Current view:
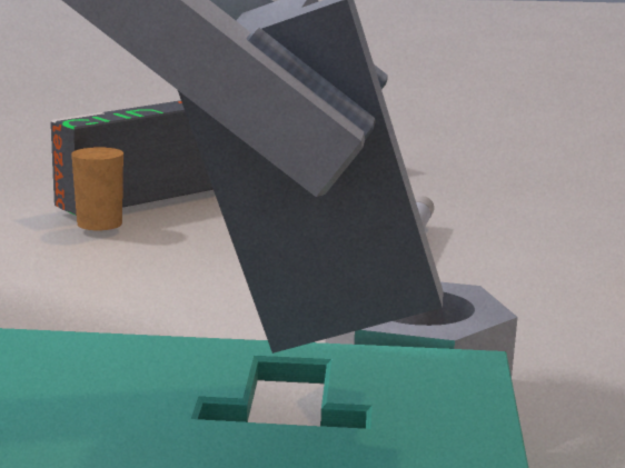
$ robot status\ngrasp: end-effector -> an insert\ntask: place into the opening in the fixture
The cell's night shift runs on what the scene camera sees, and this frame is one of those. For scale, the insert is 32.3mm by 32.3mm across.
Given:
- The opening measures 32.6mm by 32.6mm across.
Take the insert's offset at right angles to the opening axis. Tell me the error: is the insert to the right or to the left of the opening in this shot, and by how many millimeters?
To the right, 14.0 millimeters
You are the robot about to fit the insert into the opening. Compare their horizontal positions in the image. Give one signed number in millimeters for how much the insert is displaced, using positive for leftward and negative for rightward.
-14.0 mm
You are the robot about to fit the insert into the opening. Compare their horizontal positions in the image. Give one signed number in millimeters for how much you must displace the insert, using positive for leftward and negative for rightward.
+14.0 mm
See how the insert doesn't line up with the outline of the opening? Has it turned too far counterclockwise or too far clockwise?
clockwise
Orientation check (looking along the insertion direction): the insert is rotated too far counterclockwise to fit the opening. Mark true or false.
False
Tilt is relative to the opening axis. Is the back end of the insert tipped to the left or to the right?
left
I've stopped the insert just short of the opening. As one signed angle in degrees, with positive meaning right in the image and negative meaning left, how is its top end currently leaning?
-20°
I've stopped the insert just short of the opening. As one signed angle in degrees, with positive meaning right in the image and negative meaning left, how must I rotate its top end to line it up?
20°
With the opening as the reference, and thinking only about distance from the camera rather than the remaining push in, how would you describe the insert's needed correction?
Further from the camera
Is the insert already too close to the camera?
Yes
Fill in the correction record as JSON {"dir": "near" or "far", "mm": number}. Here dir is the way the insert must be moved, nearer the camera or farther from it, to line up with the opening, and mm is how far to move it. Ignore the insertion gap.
{"dir": "far", "mm": 4.1}
